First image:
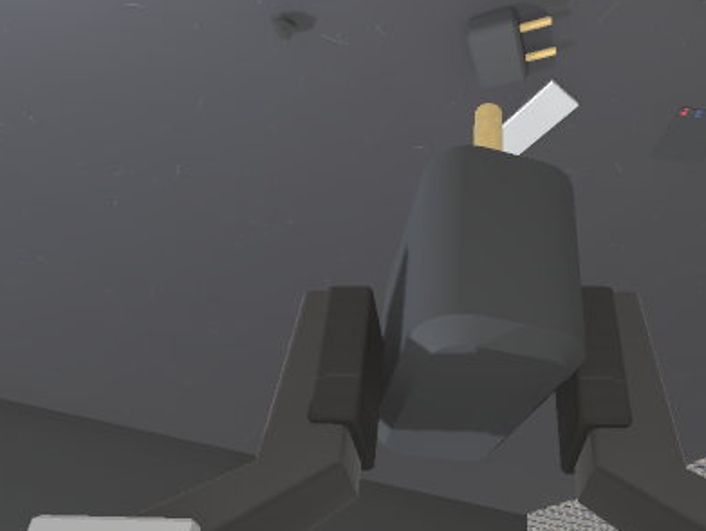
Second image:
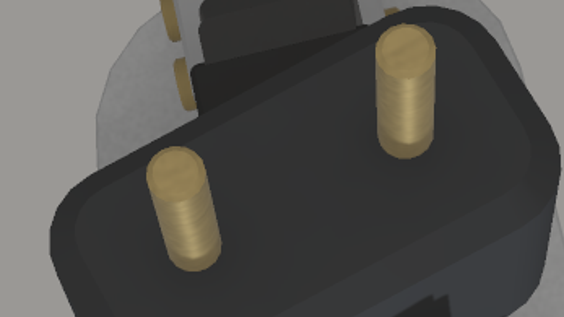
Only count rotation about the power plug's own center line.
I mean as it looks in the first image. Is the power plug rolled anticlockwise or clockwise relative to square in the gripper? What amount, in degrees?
17° clockwise

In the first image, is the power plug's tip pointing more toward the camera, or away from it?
away

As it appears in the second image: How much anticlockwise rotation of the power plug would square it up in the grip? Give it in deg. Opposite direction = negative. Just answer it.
-17

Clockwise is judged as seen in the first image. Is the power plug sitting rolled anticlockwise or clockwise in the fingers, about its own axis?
clockwise
